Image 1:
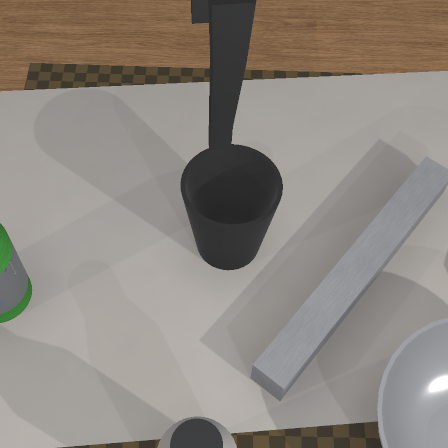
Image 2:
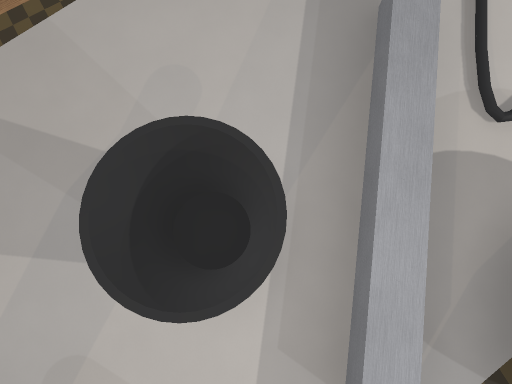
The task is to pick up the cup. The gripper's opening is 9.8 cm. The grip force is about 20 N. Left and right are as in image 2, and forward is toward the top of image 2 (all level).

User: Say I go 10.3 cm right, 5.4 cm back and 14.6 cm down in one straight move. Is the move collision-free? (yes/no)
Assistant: no
